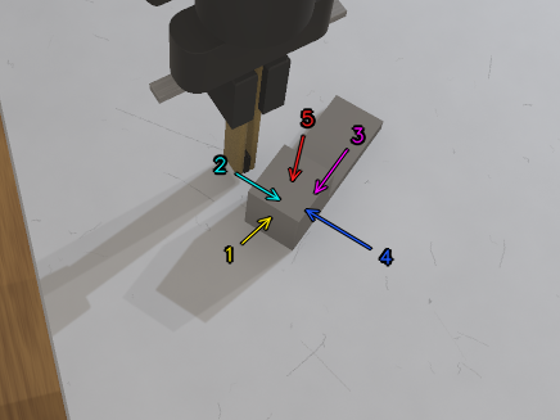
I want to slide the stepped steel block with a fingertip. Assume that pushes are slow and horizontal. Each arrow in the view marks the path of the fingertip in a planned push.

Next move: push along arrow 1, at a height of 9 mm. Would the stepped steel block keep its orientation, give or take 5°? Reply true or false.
true
